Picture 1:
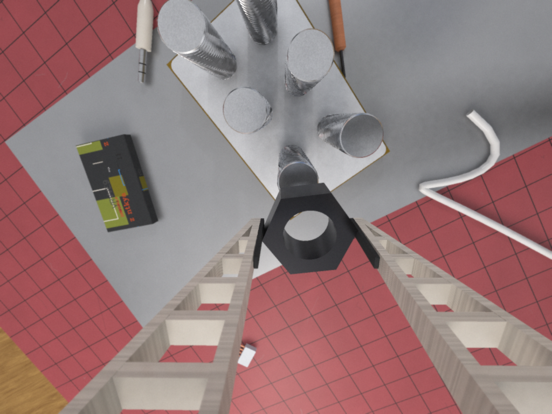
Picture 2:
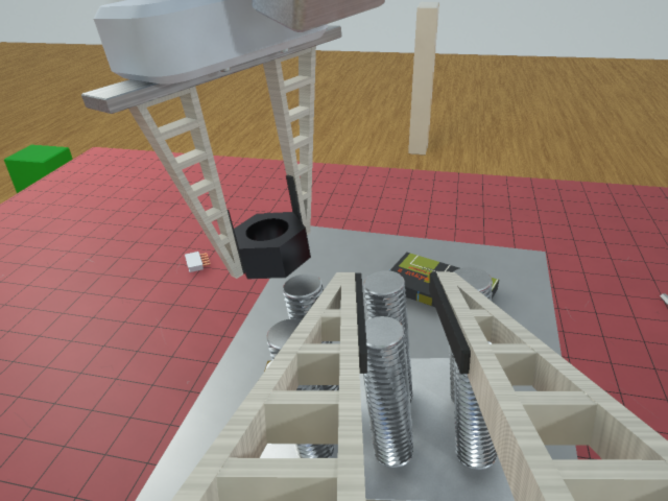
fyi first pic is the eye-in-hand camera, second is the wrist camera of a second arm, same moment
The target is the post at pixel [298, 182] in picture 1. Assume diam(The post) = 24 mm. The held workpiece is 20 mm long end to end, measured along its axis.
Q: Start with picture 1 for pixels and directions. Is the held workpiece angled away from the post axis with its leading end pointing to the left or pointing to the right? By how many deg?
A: 0°
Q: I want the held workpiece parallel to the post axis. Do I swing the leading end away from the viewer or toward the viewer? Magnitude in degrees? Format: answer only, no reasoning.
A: 1° toward
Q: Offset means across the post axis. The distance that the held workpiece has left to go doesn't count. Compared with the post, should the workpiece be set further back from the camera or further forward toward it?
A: Further forward
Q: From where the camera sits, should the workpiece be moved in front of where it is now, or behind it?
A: in front
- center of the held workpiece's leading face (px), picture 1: x=305, y=219
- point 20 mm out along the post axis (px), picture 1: x=300, y=191
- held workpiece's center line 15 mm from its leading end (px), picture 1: x=308, y=231
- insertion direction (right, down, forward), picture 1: [0.02, -0.33, 0.95]
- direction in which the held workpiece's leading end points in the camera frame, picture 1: [0.01, -0.31, 0.95]
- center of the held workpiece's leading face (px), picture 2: x=273, y=259
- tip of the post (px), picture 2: x=302, y=284
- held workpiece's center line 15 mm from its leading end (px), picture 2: x=269, y=237
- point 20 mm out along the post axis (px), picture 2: x=296, y=255
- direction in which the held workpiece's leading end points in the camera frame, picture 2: [0.13, 0.83, 0.54]
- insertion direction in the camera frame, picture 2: [0.13, 0.84, 0.52]
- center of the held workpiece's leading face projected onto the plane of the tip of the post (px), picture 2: x=278, y=278
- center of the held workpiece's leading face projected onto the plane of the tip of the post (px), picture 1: x=303, y=211
